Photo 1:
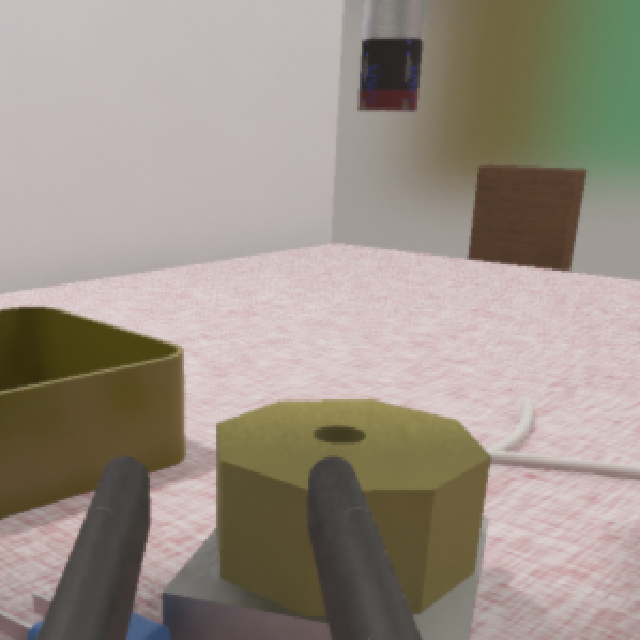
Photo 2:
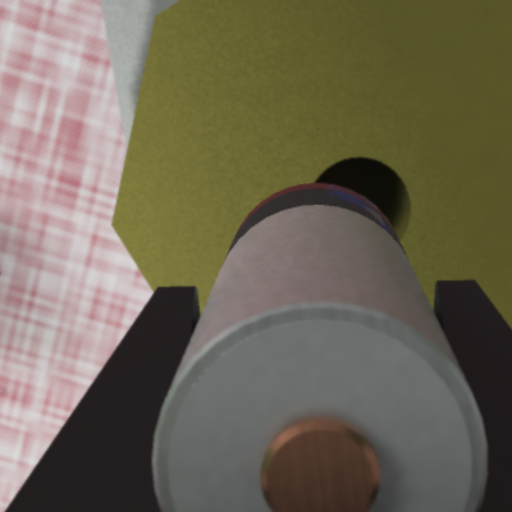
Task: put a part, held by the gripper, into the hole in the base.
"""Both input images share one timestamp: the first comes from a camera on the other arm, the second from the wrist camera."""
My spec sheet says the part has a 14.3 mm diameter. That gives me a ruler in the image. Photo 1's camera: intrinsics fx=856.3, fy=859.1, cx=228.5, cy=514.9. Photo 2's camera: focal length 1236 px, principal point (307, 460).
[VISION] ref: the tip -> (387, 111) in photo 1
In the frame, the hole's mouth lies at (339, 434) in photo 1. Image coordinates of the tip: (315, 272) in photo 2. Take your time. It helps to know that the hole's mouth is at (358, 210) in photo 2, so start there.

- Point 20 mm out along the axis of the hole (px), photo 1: (343, 364)
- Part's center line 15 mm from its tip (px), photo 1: (392, 41)
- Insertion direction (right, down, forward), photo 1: [0.00, 0.91, 0.42]
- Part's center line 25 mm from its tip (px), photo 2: (317, 340)
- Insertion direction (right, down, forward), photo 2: [0.00, -0.31, 0.95]
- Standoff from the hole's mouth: 82.2 mm
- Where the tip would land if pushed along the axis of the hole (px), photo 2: (314, 176)
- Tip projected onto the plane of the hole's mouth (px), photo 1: (363, 430)
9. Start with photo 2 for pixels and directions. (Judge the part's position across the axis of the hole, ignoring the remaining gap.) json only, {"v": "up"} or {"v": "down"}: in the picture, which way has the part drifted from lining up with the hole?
{"v": "up"}
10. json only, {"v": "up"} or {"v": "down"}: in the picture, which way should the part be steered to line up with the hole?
{"v": "down"}
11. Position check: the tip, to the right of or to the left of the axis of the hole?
Left
